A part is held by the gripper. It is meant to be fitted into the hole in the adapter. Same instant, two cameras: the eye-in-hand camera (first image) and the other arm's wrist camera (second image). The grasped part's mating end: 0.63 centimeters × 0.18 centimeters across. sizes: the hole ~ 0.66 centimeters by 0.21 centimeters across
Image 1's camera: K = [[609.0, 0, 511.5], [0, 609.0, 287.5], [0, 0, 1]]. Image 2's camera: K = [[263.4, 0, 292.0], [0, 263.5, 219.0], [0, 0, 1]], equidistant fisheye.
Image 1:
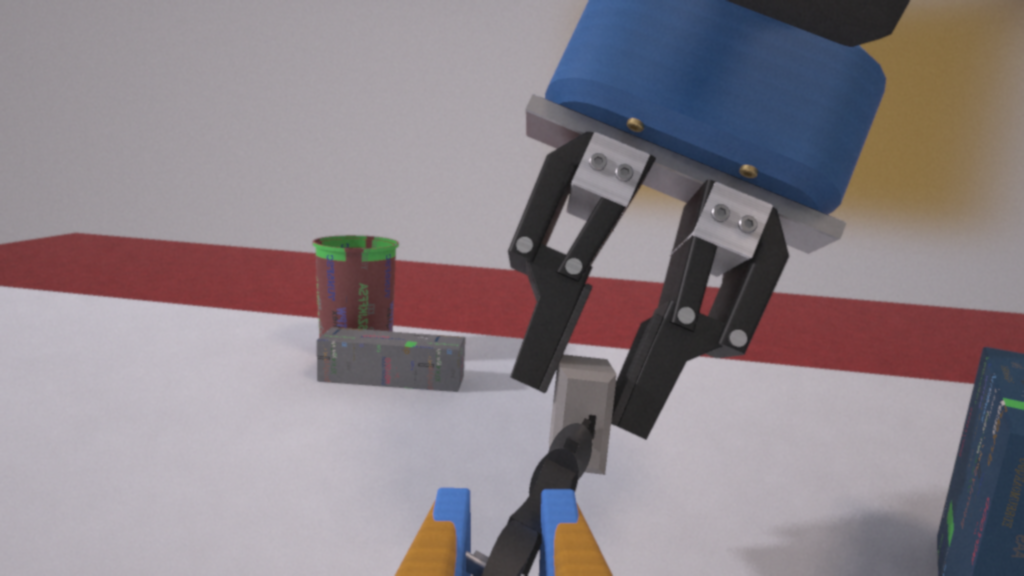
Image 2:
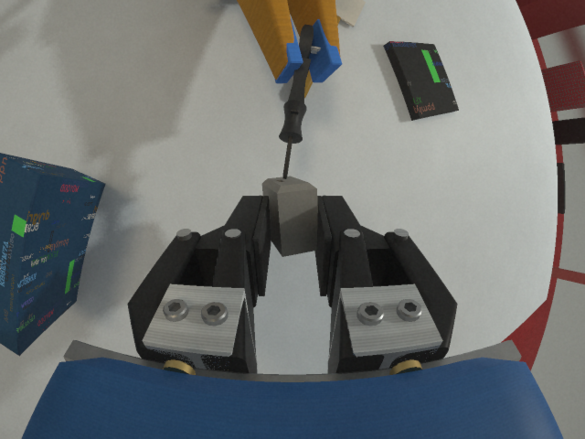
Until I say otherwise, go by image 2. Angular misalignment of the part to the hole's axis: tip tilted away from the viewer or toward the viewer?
toward
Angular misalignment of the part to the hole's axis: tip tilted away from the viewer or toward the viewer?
toward
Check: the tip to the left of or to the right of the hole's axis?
right
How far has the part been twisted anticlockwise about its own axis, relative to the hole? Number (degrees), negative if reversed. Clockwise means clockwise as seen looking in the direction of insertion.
-16
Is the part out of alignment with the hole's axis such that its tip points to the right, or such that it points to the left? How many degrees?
12 degrees left
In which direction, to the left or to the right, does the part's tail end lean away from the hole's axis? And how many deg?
12 degrees right
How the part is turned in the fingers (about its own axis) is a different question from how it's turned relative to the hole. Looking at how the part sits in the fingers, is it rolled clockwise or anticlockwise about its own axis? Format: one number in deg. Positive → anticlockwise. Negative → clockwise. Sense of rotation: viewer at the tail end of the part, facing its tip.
-19
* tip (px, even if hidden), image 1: (584, 427)
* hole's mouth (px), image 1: (591, 427)
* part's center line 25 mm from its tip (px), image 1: (559, 472)
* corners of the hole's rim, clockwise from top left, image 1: (588, 414), (596, 415), (594, 439), (586, 438)
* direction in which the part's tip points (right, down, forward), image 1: [0.33, -0.20, 0.92]
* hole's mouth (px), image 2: (280, 180)
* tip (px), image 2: (284, 178)
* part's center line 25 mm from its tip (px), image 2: (293, 120)
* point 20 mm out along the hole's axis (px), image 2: (277, 131)
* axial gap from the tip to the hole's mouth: 0.0008 m
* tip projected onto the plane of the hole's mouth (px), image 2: (284, 180)
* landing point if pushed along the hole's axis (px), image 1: (584, 426)
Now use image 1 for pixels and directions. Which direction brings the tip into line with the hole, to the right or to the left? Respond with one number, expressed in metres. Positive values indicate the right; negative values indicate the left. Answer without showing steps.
0.0017
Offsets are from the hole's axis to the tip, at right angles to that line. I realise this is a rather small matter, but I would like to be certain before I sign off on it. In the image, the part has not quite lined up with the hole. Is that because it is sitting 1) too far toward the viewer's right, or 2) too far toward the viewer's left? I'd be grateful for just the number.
2
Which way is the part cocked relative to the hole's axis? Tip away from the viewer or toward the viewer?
toward
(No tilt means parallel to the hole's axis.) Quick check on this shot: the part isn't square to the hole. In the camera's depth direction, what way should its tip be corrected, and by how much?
Away from the camera, 5°
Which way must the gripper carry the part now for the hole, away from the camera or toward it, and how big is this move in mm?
Away from the camera, 0.7 mm.
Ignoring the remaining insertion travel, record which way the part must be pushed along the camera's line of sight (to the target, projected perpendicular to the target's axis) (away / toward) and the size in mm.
Away, 0.7 mm
